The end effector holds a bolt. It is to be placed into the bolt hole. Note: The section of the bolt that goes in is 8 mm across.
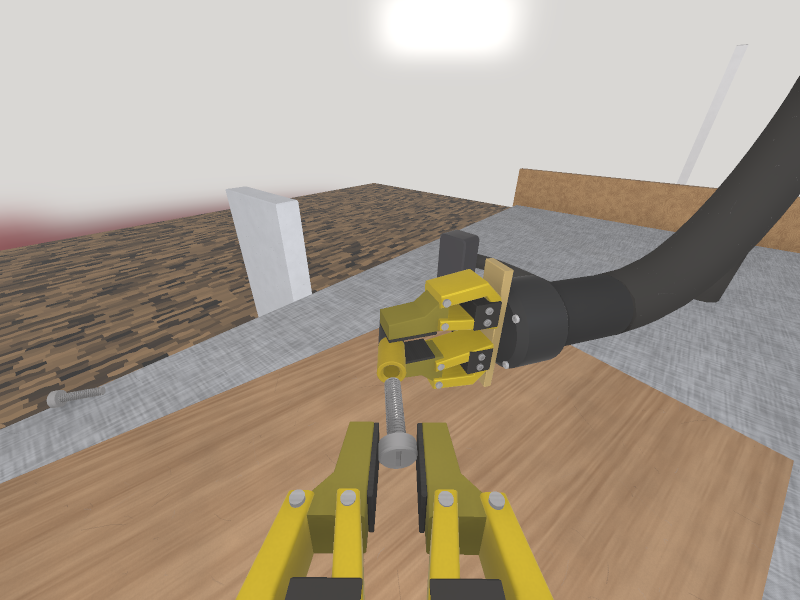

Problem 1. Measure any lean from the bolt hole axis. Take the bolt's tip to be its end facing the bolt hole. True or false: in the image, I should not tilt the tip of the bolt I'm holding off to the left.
True
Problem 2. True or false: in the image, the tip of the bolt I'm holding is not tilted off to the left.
False
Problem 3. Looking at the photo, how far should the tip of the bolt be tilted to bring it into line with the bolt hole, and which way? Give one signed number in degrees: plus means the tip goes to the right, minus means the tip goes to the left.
3°
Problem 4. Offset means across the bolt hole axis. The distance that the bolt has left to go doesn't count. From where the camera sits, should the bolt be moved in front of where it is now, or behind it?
behind
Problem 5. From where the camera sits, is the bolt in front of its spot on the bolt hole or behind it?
in front
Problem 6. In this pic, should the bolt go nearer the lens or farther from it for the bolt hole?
Farther
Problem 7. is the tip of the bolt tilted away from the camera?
no
